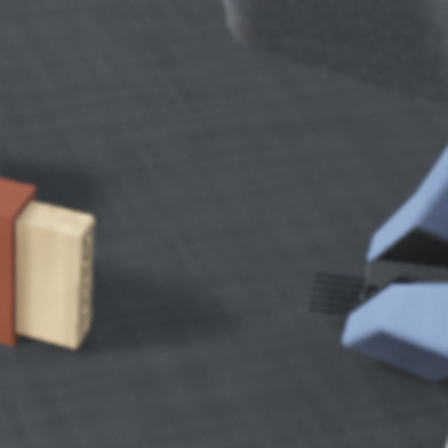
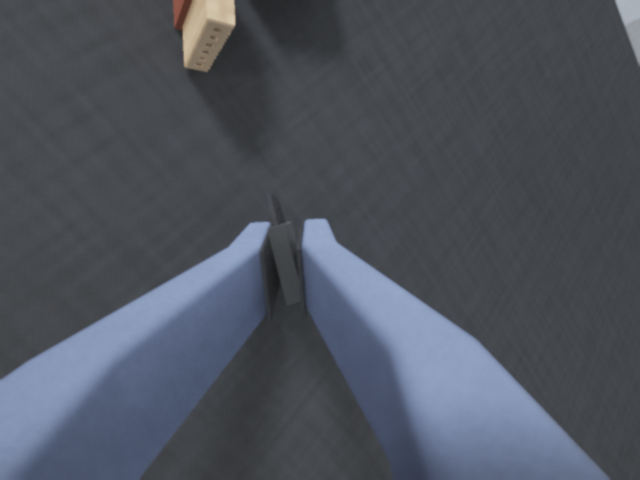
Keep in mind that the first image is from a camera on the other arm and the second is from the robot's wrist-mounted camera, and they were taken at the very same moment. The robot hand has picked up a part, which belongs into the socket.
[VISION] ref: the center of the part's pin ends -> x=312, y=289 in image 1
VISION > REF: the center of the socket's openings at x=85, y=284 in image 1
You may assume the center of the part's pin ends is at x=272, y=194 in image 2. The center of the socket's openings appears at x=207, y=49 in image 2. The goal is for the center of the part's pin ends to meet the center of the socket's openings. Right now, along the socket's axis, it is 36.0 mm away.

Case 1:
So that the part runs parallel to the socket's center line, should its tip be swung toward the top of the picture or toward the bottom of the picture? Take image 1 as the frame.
up
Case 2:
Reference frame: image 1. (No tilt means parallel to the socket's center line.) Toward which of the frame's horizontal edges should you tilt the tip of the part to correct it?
Toward the top edge
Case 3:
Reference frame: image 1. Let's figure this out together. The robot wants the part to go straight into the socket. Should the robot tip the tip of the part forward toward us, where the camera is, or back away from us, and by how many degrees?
Back away from us, 10 degrees.
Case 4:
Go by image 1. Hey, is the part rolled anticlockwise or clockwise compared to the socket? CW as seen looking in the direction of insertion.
anticlockwise
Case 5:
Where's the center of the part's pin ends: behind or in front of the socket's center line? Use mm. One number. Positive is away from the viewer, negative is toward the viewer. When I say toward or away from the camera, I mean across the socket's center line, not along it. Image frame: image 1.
+14.2
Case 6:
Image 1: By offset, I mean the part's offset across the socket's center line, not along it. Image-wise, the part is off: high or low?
High
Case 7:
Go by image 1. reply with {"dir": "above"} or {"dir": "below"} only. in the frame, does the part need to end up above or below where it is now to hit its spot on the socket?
{"dir": "below"}
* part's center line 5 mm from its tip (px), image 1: x=341, y=292
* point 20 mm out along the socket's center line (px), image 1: x=196, y=312
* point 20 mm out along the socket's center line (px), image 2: x=211, y=127
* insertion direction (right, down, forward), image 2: [-0.06, -1.00, 0.04]
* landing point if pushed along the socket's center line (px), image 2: x=265, y=66
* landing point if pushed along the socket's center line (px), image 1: x=119, y=241
